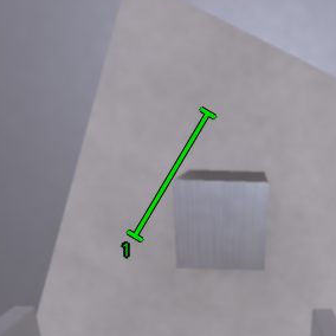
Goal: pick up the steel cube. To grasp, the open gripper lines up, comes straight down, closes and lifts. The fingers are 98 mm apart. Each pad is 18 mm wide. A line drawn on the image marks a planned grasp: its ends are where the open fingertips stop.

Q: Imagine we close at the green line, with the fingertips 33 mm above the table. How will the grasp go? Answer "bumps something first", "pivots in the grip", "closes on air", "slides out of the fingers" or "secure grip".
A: slides out of the fingers
